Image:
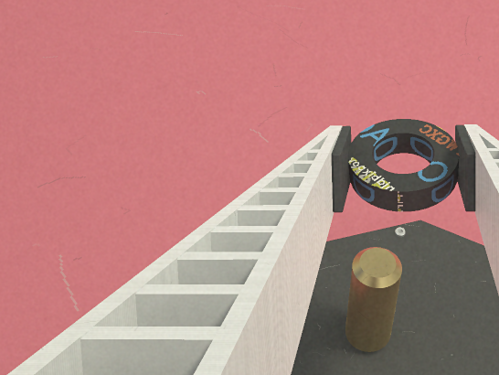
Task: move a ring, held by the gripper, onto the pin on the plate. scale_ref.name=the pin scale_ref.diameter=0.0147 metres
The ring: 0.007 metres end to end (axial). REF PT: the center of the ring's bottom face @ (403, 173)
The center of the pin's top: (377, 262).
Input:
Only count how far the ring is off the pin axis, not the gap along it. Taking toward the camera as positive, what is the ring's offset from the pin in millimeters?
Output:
2.6 mm
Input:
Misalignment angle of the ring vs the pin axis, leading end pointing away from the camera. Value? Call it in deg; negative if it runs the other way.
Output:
0
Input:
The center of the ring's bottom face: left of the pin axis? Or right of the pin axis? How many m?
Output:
Right, 0.0033 m
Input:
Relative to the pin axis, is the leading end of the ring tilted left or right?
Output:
Right
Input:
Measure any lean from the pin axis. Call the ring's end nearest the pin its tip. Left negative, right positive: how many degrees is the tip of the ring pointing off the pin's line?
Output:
7°
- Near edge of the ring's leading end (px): (398, 212)
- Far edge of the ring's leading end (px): (408, 138)
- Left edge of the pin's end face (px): (359, 259)
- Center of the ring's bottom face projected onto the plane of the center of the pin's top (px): (388, 271)
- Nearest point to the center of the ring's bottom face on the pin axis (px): (391, 164)
